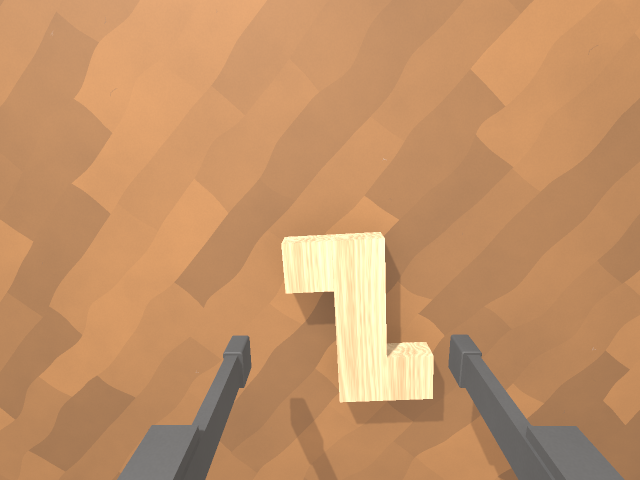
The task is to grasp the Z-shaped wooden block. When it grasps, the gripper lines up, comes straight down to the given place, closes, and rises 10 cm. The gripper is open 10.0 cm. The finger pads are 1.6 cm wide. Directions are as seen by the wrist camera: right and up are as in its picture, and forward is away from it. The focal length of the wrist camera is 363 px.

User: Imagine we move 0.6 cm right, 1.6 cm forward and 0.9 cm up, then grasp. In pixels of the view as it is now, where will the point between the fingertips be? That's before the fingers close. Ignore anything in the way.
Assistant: (357, 327)

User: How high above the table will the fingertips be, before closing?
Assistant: 1.8 cm

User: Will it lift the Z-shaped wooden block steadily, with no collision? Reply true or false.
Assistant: false

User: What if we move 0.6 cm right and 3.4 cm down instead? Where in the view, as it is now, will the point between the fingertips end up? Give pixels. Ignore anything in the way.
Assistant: (361, 418)

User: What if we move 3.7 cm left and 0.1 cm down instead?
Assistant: (276, 354)

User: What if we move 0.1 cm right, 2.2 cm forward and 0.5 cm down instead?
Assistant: (347, 348)
